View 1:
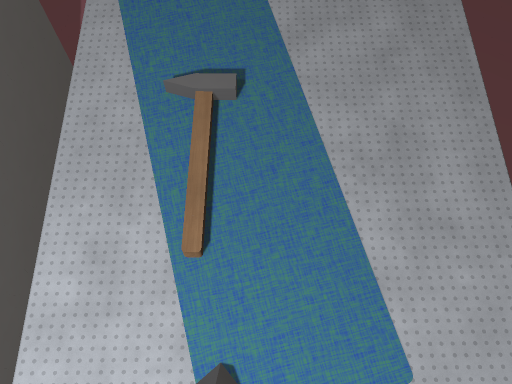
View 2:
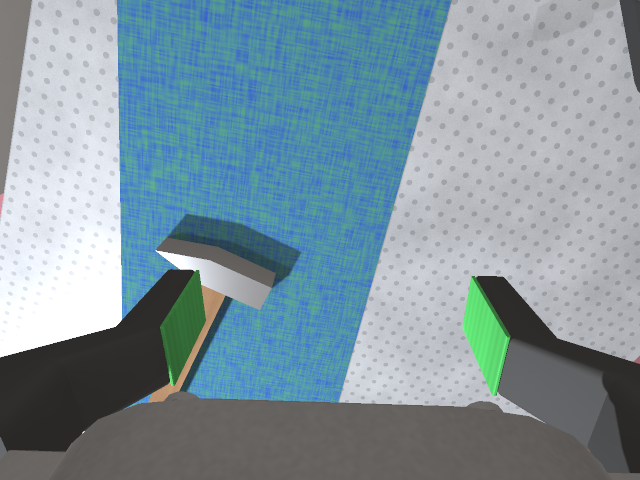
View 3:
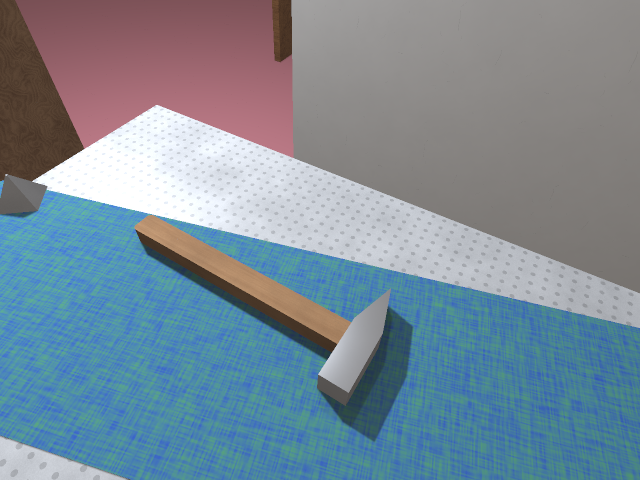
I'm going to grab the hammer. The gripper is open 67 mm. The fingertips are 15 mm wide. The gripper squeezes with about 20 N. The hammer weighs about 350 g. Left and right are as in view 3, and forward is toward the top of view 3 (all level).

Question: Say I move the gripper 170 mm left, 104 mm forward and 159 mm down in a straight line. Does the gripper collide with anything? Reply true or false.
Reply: false
